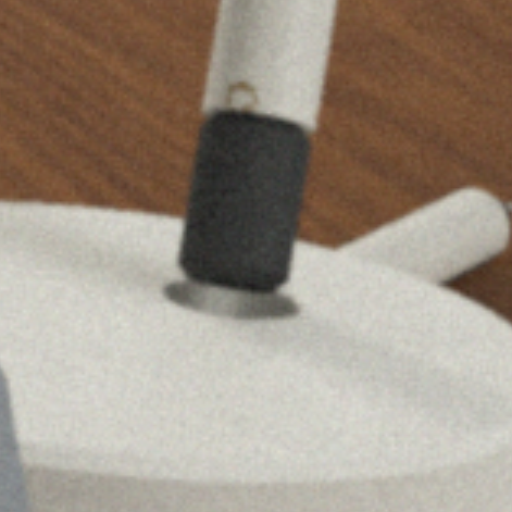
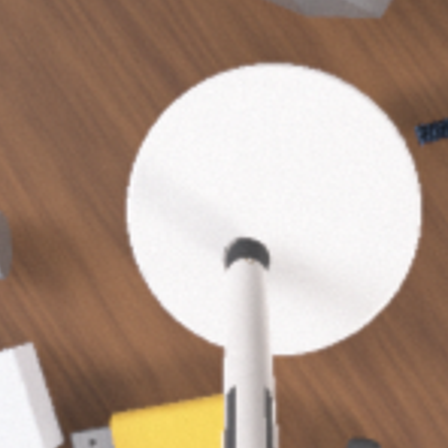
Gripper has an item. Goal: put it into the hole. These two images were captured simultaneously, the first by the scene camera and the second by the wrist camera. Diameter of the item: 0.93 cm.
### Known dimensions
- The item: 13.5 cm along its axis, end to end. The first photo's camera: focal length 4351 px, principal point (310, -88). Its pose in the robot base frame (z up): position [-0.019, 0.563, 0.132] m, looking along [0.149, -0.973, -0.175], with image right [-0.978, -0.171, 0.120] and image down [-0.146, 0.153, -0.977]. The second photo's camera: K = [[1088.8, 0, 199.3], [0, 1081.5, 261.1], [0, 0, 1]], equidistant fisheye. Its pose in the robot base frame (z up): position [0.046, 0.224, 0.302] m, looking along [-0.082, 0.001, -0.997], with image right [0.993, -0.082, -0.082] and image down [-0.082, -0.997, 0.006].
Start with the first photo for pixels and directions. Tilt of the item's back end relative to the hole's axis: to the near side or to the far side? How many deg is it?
Far side, 23°

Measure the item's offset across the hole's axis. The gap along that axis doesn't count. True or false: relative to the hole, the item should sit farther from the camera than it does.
True

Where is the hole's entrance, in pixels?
(233, 298)

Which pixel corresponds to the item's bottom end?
(230, 284)

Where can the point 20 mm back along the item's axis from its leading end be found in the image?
(271, 45)

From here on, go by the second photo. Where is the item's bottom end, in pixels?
(245, 254)

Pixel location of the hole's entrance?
(246, 260)

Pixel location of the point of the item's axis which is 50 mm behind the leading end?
(248, 350)

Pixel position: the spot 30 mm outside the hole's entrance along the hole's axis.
(240, 260)

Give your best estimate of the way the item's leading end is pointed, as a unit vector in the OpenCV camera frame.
[0.03, -0.39, 0.92]

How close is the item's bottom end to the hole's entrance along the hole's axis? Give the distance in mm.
2 mm

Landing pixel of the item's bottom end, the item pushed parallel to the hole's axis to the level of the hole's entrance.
(246, 254)

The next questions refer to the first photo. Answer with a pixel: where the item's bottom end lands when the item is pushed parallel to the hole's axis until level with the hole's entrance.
(228, 302)

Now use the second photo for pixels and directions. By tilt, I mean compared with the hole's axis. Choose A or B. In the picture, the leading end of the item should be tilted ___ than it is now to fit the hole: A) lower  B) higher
A

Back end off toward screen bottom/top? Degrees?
Toward screen bottom, 23°
